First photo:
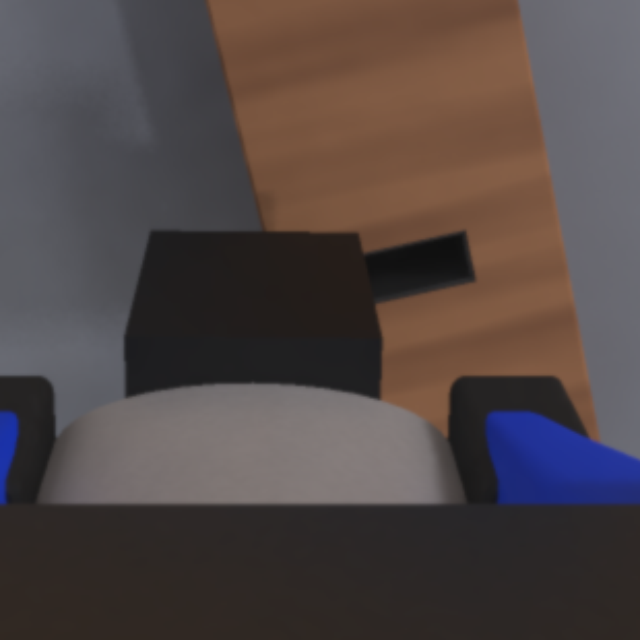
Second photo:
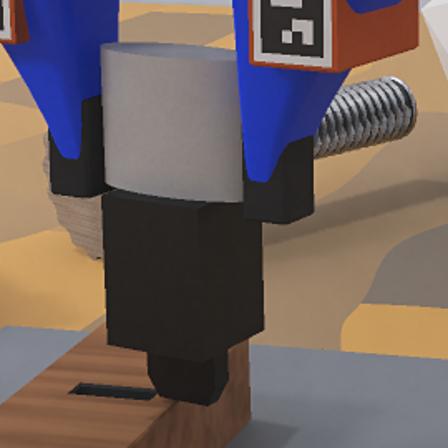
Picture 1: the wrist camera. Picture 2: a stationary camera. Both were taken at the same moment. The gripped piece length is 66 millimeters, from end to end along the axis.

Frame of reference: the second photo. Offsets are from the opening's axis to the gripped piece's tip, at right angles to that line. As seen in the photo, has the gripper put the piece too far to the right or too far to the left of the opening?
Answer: It has put it too far to the right.

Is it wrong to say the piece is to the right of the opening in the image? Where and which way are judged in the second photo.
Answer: No

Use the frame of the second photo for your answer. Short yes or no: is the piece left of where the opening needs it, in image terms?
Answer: No

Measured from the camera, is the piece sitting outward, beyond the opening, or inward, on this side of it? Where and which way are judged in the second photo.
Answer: Inward

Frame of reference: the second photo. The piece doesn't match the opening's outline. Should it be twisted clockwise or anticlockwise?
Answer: anticlockwise

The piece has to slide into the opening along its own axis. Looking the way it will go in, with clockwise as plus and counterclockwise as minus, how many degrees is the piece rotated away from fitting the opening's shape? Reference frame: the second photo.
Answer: +14°

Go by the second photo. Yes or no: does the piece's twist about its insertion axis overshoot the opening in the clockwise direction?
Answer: Yes
